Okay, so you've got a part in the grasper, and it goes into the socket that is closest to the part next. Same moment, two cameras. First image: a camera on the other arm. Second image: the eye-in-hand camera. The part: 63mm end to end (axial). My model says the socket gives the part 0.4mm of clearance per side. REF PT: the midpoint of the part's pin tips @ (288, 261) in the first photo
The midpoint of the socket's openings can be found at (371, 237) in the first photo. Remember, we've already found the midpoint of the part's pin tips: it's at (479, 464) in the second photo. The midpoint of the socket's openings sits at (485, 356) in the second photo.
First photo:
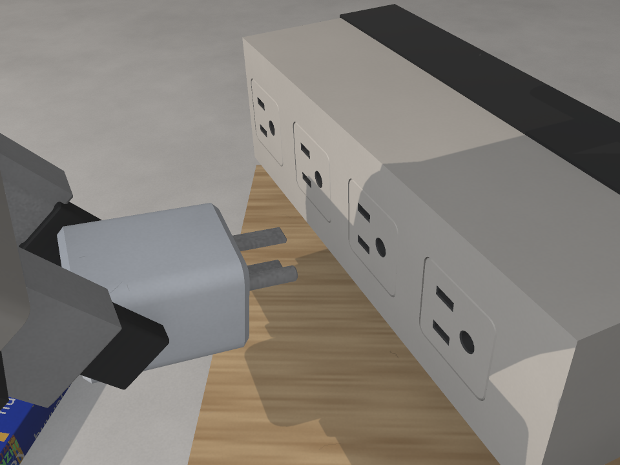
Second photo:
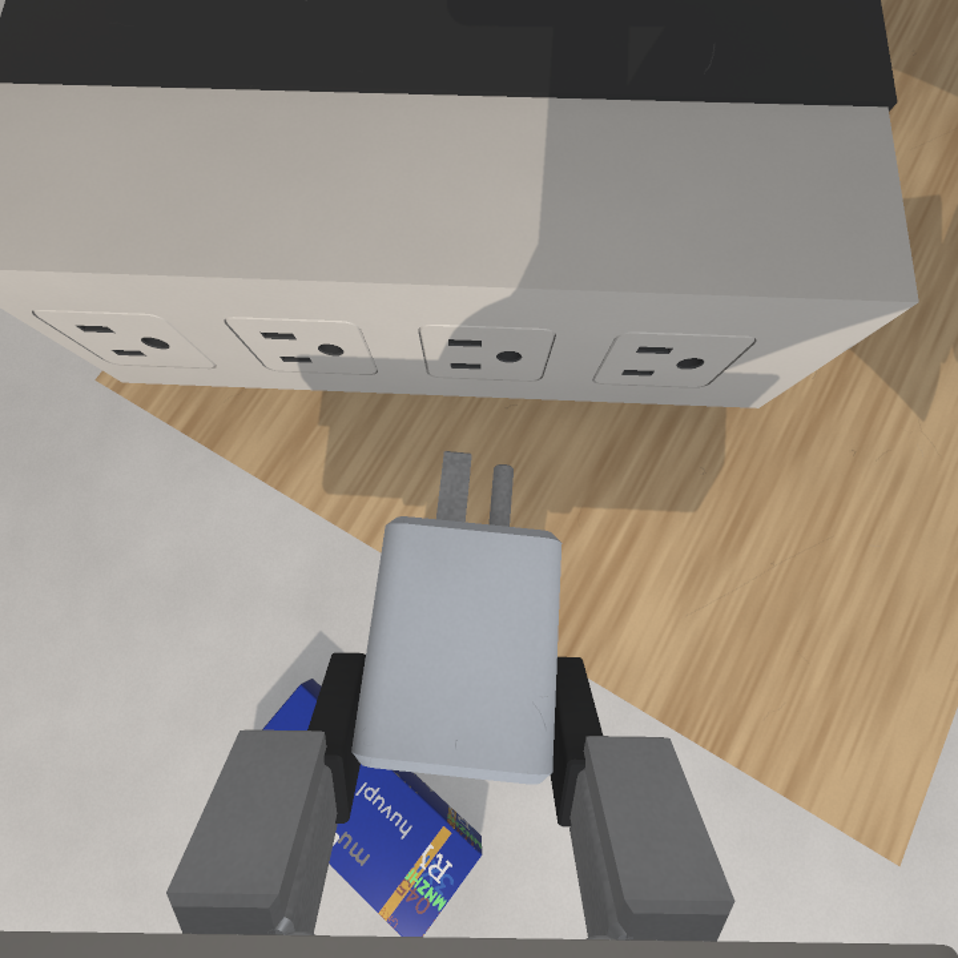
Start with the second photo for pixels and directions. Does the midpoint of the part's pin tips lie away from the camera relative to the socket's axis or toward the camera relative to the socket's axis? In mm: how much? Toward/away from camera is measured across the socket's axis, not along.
Toward, 0.7 mm
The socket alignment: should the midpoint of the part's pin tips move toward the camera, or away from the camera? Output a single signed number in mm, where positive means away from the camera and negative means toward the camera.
0.7
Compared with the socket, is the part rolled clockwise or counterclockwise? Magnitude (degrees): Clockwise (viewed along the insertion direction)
Clockwise, 2 deg
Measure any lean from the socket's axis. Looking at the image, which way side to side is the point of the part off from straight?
Right
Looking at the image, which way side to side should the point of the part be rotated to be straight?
Left
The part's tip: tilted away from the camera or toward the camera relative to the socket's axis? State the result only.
Away
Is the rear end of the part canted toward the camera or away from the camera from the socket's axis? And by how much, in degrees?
Toward, 6 deg
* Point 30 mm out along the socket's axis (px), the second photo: (480, 471)
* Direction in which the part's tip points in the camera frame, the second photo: [0.10, -0.95, 0.31]
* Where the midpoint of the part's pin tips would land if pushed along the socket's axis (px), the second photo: (484, 354)
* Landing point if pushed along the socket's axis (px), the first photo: (370, 234)
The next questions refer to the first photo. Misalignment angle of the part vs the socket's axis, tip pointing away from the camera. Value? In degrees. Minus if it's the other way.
2
